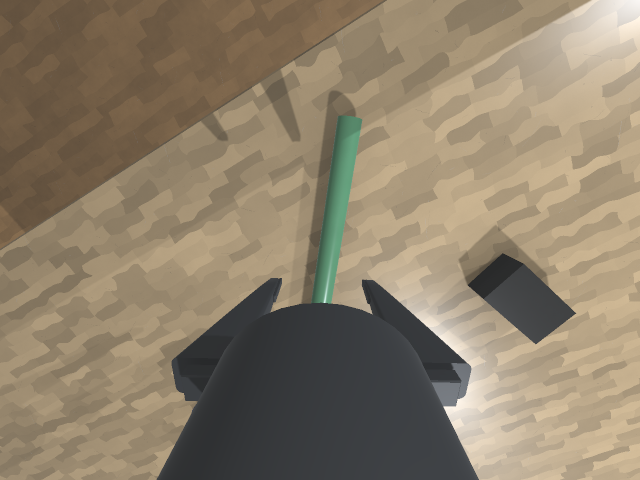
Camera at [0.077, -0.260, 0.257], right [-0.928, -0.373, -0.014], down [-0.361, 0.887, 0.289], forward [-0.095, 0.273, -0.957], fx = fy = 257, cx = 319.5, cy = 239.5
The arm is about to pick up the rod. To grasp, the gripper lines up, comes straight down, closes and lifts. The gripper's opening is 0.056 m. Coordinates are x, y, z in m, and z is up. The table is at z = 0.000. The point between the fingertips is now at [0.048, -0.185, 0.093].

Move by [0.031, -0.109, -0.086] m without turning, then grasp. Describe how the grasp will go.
It's held firmly, and lifts cleanly.

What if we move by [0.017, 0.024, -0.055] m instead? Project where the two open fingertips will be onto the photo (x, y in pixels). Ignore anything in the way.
[265, 270] and [326, 271]

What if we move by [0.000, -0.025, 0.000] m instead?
[294, 249] and [377, 251]
